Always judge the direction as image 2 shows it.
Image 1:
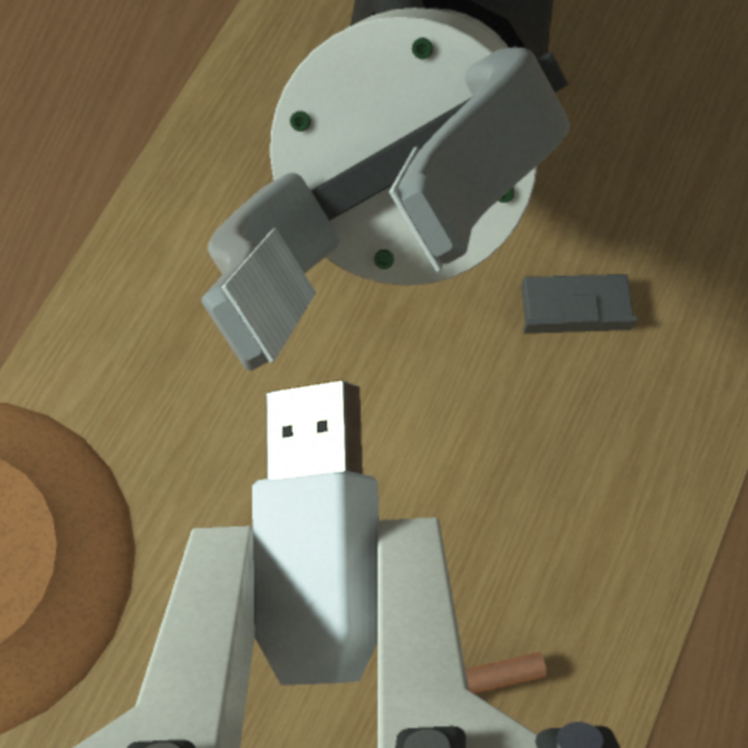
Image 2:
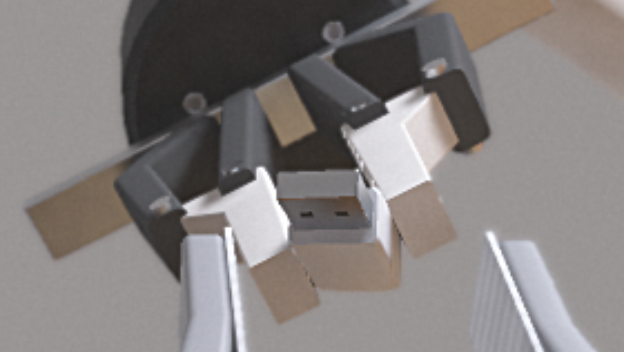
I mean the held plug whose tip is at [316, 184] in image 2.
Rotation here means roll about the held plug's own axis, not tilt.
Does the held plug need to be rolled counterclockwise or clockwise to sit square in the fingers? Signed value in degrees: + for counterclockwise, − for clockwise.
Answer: 27
